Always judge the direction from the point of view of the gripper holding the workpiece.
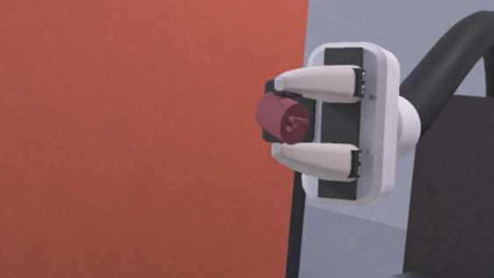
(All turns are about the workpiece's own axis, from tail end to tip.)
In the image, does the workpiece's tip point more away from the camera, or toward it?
toward
